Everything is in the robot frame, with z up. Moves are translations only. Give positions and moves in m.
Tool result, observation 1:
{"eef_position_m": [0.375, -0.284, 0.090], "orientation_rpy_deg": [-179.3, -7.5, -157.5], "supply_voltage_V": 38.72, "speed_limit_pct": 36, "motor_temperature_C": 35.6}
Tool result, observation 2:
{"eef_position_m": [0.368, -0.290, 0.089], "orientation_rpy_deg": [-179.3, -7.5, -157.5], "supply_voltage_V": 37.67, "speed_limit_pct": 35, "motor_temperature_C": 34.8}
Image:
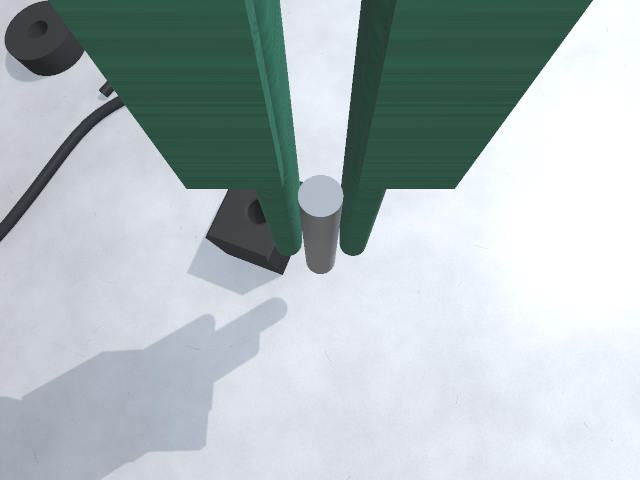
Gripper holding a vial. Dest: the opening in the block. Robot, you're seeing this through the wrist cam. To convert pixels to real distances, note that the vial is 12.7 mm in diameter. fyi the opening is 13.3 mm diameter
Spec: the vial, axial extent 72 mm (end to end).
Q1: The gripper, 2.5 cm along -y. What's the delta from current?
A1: [0.000, -0.025, 0.000]
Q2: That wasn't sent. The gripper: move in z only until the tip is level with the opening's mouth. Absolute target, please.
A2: [0.368, -0.290, 0.078]
